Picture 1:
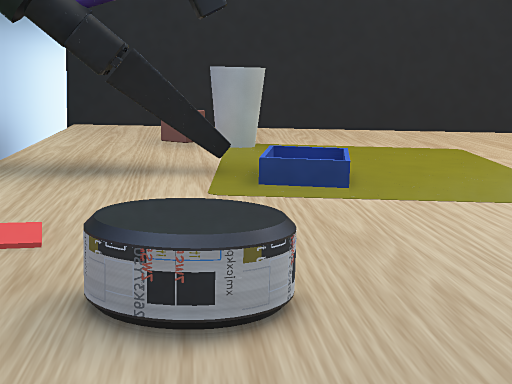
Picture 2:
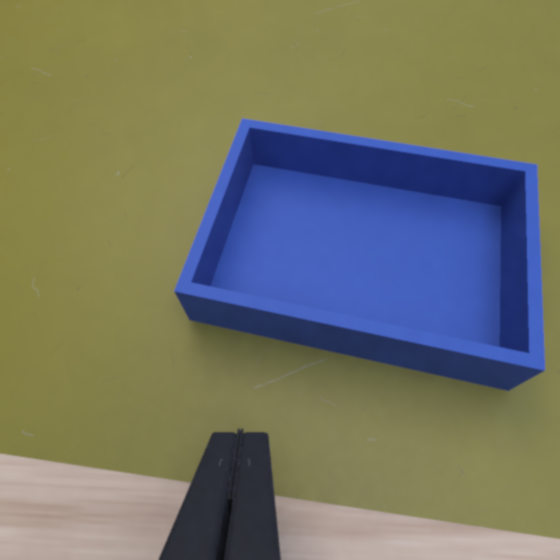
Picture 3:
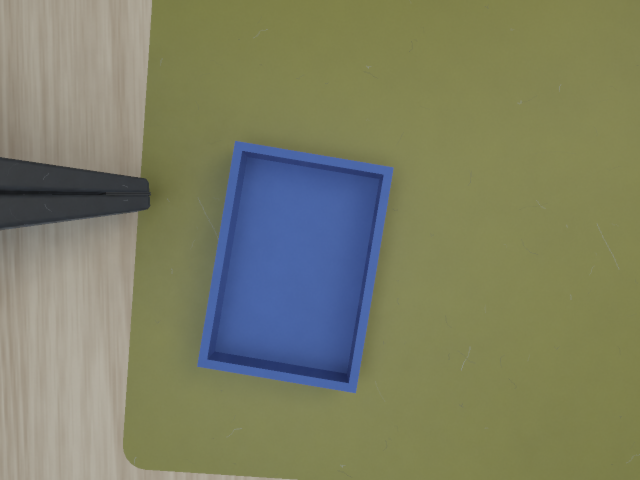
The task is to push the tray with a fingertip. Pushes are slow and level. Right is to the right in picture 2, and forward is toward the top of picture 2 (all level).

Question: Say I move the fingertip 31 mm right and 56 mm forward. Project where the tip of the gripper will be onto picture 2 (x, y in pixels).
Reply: (347, 264)

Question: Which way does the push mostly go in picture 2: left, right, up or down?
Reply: up

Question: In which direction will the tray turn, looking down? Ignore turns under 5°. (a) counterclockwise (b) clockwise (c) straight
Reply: c
